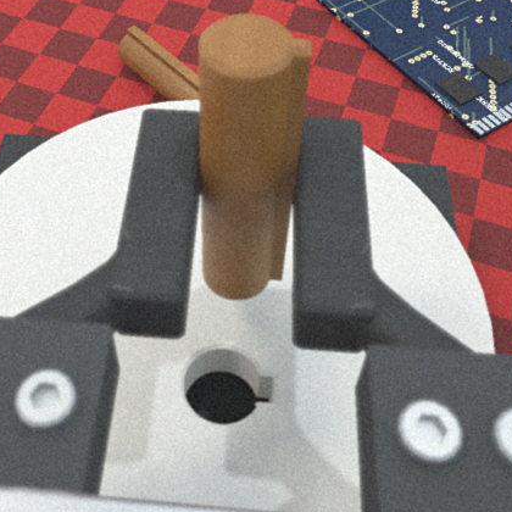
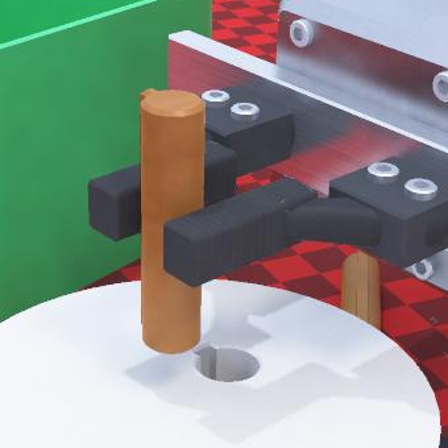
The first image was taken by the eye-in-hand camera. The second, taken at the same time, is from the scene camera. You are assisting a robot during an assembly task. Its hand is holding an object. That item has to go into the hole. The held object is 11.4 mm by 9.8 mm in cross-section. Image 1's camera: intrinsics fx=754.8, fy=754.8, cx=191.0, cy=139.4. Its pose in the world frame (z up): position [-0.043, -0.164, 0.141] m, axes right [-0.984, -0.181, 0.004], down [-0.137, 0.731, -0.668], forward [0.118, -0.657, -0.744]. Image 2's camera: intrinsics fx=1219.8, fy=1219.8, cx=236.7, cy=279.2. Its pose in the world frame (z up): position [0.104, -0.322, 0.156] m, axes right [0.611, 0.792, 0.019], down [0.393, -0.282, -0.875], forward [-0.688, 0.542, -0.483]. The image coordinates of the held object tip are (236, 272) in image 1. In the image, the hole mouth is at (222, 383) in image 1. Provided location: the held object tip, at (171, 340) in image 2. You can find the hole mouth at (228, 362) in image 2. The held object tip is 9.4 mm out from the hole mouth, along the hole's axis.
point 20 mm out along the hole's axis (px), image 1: (228, 313)
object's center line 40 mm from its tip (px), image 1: (246, 63)
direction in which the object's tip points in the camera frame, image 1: [0.02, 0.67, 0.74]
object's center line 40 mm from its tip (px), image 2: (173, 119)
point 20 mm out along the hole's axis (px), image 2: (230, 263)
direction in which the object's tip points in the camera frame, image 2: [-0.03, 0.87, 0.50]
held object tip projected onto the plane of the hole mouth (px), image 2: (171, 386)
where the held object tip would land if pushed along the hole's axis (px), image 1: (233, 305)
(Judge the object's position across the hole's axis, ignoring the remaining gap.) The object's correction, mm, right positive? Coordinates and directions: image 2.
9.9 mm
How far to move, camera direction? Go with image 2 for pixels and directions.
7.6 mm away from the camera.
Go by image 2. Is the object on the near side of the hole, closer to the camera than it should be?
Yes
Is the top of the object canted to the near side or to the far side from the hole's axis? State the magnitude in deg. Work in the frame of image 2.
near side, 1 degree
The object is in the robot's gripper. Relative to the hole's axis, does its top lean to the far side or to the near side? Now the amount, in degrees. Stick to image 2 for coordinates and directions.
near side, 1 degree
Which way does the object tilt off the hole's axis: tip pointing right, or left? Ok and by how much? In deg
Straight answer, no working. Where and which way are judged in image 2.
left, 1 degree
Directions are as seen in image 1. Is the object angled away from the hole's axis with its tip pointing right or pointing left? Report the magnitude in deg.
right, 1 degree
